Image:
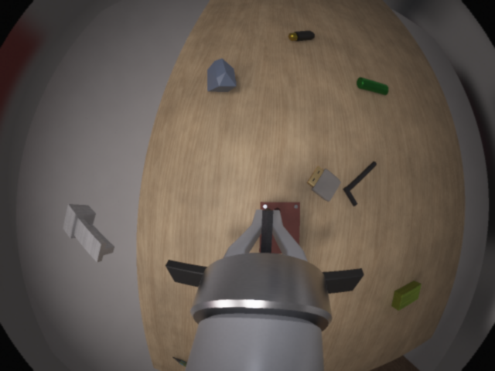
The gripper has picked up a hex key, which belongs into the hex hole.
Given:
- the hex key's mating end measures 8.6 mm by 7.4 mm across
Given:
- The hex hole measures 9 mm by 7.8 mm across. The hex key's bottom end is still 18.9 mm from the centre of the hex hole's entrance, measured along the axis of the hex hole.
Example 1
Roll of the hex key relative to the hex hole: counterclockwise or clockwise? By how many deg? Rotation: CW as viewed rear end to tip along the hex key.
Hard to tell from this view: somewhere between 13° clockwise and 21° counterclockwise. I'd look again from closer, or from another side.

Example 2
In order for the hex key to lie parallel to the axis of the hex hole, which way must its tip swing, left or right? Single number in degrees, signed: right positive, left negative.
-5
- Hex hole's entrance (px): (277, 210)
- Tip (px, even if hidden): (267, 211)
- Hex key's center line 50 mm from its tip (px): (267, 214)
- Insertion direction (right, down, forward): [0.03, 0.12, 0.99]
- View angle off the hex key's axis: 3°
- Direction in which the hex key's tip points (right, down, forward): [0.12, 0.10, 0.99]
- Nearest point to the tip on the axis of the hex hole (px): (279, 211)
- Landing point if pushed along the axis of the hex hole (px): (266, 211)
